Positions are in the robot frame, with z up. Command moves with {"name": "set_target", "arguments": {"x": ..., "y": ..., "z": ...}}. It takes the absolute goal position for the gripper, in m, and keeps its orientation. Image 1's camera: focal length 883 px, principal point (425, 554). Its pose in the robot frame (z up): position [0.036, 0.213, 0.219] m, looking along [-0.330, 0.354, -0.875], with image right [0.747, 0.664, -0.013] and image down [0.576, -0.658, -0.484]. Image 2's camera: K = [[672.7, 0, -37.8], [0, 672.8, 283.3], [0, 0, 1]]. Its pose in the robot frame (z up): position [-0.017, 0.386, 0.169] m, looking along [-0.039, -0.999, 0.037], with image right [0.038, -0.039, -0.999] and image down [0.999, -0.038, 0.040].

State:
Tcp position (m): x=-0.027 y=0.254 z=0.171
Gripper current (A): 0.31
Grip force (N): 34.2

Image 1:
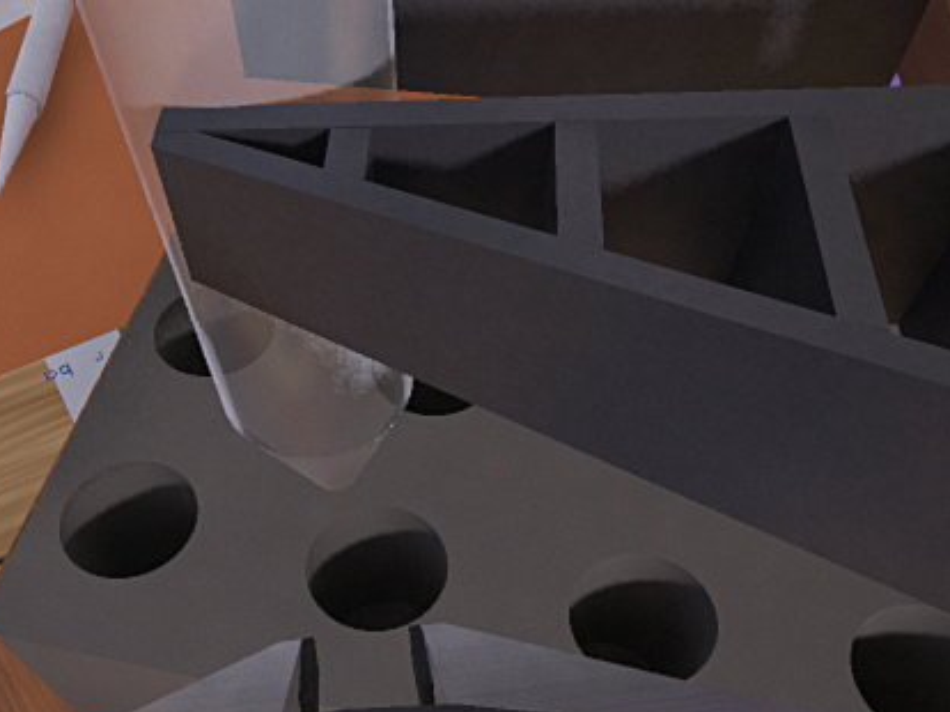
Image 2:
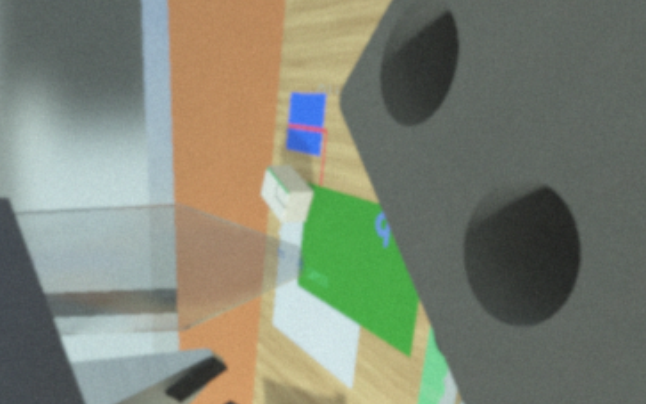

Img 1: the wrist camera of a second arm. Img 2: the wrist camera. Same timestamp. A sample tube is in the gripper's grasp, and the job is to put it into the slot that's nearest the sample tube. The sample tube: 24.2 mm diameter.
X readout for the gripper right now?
-0.027 m

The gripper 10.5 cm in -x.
{"name": "set_target", "arguments": {"x": -0.132, "y": 0.254, "z": 0.171}}

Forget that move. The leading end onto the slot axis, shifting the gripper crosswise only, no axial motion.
{"name": "set_target", "arguments": {"x": -0.027, "y": 0.259, "z": 0.171}}
